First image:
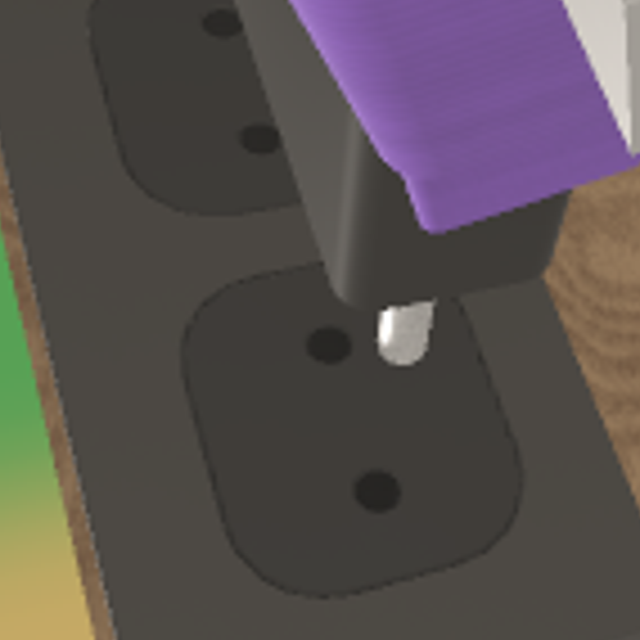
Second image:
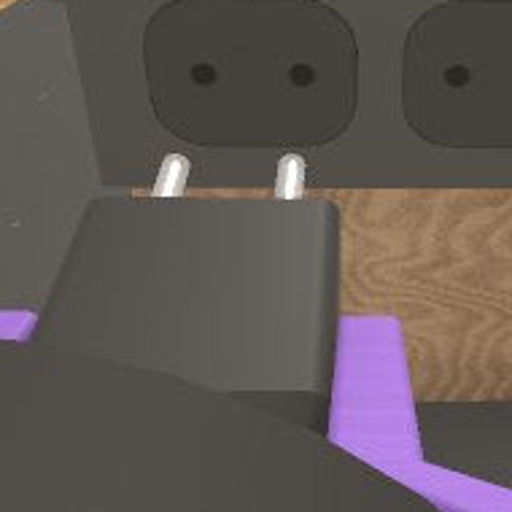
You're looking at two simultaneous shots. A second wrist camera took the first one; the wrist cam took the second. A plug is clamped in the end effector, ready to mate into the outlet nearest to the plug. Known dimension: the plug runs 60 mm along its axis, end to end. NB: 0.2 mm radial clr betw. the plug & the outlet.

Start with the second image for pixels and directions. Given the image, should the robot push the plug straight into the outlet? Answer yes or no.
Yes. It's lined up and straight, so push it straight in.
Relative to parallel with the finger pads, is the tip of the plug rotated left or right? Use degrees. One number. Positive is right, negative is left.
-1
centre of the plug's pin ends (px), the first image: (371, 263)
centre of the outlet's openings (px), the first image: (353, 414)
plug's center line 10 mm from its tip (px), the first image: (378, 200)
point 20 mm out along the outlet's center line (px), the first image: (364, 318)
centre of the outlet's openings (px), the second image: (252, 76)
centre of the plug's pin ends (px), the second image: (234, 163)
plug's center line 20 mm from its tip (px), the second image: (218, 239)
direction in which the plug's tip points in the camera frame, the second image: [-0.04, -0.56, 0.83]
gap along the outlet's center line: 30 mm
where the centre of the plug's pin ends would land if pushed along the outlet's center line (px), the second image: (253, 76)
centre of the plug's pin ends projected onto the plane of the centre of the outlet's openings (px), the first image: (354, 413)
